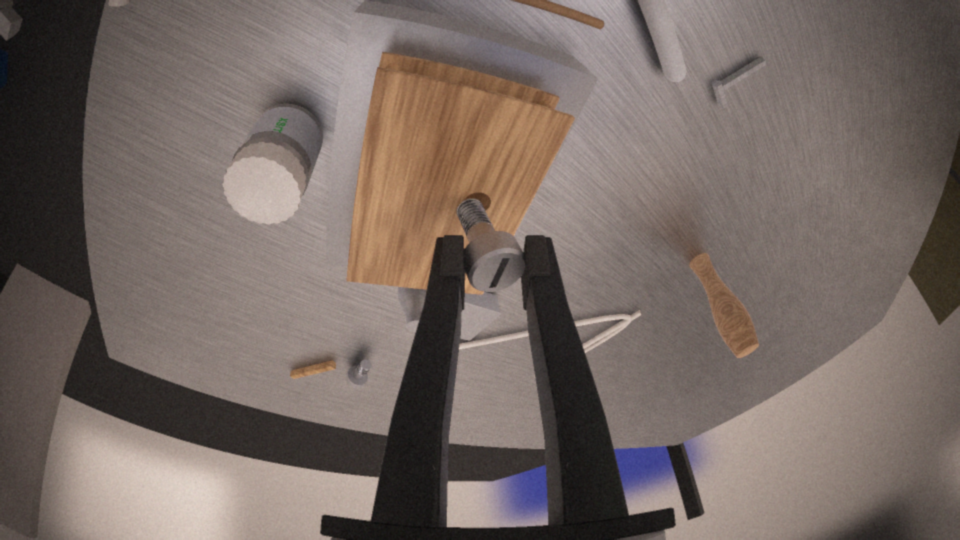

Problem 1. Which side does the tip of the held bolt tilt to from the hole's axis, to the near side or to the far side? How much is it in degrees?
0 degrees
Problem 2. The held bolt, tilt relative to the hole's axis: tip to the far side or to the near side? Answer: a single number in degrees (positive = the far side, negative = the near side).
0
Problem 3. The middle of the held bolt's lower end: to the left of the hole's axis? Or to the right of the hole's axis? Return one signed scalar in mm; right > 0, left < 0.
-3.9
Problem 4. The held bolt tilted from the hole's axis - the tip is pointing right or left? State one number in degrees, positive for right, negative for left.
-10
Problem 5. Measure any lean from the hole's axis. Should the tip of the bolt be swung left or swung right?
It should be swung right.
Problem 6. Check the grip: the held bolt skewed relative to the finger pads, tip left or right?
Left
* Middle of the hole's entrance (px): [477, 203]
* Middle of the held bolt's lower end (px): [469, 208]
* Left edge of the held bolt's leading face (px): [456, 212]
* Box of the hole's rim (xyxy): [463, 192, 490, 213]
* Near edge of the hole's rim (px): [475, 192]
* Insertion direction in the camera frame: [-0.14, -0.76, 0.64]
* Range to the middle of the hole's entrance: 16.6 cm
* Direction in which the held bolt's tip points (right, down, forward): [-0.30, -0.71, 0.64]
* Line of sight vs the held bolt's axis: 41 degrees
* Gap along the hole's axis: 2.4 mm
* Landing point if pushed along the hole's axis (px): [468, 205]
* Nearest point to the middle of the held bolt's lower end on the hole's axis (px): [477, 206]
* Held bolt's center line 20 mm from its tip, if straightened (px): [475, 240]
